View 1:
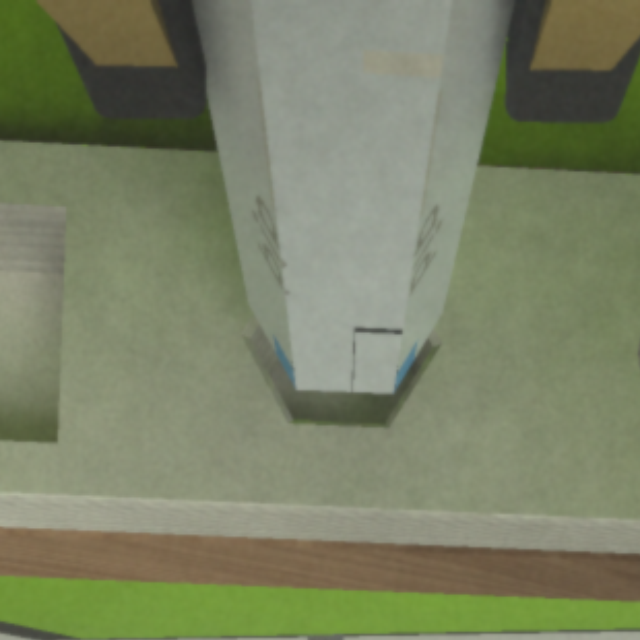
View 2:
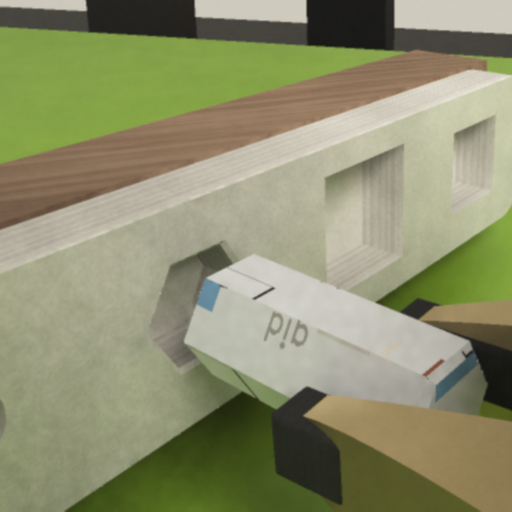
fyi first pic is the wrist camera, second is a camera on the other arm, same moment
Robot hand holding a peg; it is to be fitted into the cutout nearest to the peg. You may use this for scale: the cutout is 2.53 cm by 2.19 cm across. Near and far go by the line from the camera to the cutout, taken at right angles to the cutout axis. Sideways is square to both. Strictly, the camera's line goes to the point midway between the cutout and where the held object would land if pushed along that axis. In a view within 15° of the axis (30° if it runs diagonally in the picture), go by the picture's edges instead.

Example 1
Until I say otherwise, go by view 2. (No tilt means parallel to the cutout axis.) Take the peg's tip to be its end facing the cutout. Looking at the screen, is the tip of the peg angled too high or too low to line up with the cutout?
Too high

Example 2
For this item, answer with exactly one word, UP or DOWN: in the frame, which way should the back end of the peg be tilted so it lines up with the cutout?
UP

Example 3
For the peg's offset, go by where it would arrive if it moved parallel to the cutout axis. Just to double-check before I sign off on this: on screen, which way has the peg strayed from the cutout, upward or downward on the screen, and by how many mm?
Upward, 1.1 mm

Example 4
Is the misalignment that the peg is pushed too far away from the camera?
No
